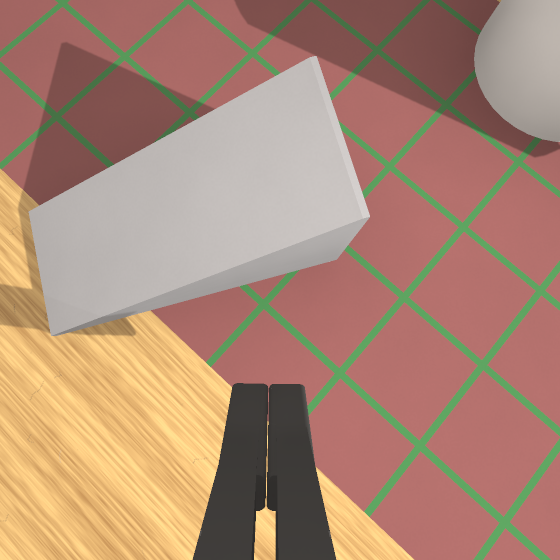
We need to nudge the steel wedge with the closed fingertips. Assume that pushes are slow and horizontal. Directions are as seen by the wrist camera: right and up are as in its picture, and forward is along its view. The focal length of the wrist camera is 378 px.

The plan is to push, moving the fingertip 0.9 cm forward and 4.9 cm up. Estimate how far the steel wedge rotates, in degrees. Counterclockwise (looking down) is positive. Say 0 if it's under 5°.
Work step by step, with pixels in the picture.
The push goes from [268, 398] to [268, 228].
In the picture, it goes mostly up.
The center of mass is at [219, 211]. Projected to the push's height, it's at [213, 194].
The push's line passes right of the center of mass.
Pushing up, right of the center of mass, turns it counterclockwise.
Answer: 11

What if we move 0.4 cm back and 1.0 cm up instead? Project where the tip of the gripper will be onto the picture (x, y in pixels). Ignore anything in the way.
[268, 365]

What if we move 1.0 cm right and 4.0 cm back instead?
[317, 468]
